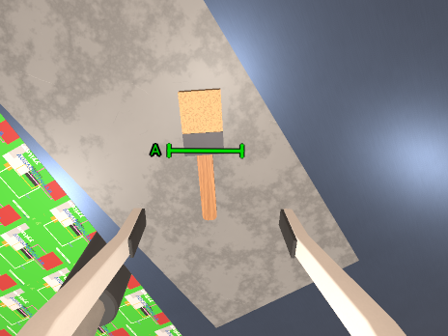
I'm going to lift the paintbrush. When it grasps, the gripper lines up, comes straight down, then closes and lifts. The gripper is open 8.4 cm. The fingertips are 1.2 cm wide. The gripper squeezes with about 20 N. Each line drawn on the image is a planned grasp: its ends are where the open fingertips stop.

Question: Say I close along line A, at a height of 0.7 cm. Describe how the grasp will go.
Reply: It's held firmly, and lifts cleanly.
